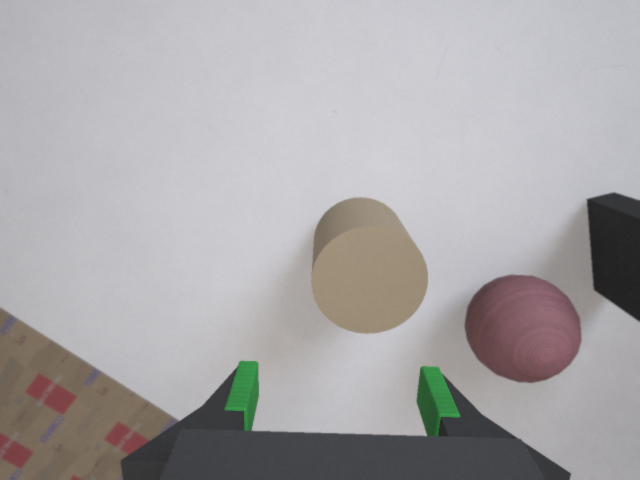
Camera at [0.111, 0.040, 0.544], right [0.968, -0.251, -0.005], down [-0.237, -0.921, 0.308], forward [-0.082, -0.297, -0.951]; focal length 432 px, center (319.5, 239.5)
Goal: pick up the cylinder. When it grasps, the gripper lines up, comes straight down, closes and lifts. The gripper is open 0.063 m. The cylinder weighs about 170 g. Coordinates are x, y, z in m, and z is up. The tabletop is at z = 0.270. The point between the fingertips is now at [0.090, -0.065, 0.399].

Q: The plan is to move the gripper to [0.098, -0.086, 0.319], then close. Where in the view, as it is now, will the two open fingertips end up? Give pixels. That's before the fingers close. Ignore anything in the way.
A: [301, 322] and [409, 326]

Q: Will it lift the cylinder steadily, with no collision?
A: No

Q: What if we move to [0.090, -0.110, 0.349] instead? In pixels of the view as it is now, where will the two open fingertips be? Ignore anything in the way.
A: [296, 390] and [413, 394]

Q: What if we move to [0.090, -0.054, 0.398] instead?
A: [251, 356] and [412, 361]

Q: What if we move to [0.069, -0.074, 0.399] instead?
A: [215, 410] and [370, 414]
